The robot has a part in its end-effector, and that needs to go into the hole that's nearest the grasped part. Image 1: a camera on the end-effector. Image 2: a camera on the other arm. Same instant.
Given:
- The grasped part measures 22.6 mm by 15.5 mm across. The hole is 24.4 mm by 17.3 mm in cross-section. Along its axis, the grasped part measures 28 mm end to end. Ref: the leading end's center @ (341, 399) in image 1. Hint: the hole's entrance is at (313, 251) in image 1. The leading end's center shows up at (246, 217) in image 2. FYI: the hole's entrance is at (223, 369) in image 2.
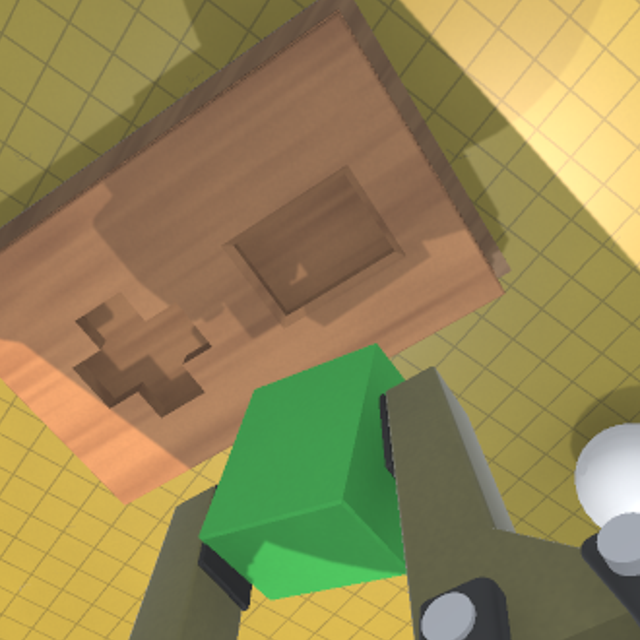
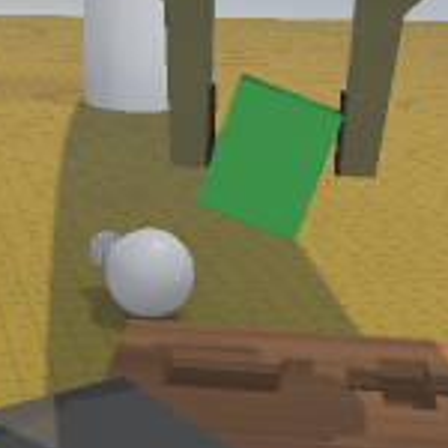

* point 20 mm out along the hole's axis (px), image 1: (310, 294)
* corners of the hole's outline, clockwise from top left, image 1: (232, 248), (344, 176), (395, 254), (285, 319)
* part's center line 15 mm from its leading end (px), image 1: (322, 477)
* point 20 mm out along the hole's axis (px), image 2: (227, 284)
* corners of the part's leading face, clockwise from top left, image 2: (200, 194), (293, 228), (294, 242), (195, 205)
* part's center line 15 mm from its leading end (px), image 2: (270, 151)
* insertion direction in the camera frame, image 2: [-0.04, 0.88, 0.48]
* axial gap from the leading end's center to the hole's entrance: 31.1 mm
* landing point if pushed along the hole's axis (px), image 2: (238, 347)
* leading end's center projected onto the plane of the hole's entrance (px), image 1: (340, 313)
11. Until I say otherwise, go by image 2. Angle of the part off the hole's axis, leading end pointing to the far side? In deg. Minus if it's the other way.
-5.7
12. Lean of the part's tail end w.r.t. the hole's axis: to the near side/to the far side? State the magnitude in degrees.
5.7° to the far side
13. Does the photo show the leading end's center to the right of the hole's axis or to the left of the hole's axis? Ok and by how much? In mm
3.3 mm right
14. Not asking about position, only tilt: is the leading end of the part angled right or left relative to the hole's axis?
left
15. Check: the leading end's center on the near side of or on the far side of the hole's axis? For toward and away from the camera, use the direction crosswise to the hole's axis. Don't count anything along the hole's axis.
far side
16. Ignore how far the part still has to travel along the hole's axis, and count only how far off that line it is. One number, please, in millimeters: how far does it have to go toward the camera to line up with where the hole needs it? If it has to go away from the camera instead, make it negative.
+13.1 mm
